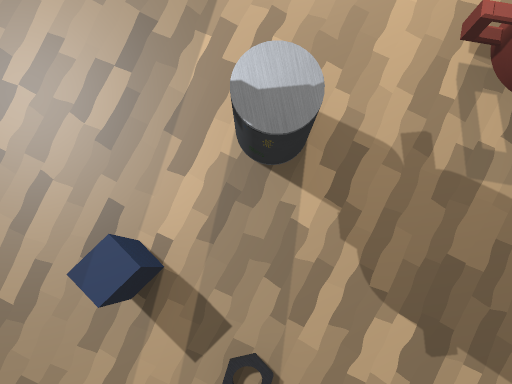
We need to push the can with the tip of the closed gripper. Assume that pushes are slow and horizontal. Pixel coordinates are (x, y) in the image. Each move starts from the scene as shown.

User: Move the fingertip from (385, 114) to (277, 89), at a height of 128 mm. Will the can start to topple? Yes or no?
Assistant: Yes

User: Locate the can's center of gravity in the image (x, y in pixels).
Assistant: (274, 110)

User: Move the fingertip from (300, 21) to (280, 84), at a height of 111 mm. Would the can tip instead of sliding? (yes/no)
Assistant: yes
